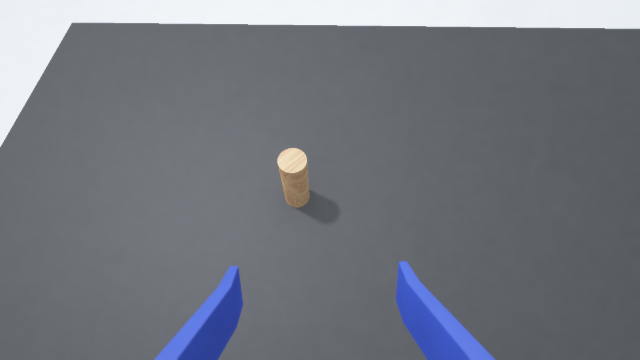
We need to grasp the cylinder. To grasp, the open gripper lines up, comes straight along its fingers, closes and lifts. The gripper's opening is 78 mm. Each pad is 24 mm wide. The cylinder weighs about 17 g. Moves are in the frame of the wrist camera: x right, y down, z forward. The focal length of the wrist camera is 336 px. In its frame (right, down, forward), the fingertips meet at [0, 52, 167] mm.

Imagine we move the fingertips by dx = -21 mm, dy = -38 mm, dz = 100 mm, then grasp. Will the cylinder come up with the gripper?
No.

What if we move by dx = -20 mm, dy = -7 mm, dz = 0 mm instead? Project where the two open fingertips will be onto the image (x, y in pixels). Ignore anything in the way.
[200, 271] and [356, 267]

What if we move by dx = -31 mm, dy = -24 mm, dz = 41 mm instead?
[205, 225] and [331, 222]

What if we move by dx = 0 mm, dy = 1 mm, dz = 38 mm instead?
[255, 268] and [383, 264]

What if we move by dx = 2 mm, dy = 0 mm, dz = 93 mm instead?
[271, 248] and [372, 245]
